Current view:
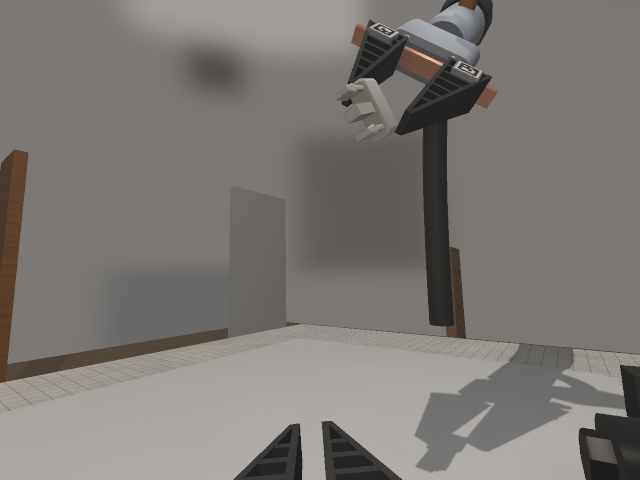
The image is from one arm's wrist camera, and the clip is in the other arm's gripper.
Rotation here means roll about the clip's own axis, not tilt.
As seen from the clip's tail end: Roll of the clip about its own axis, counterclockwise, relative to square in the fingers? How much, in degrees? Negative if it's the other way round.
32
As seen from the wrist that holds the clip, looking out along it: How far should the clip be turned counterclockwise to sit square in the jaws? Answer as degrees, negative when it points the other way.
-32
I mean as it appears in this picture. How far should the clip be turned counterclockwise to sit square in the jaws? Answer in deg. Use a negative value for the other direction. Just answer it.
32
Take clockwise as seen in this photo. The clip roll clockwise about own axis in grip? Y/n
yes
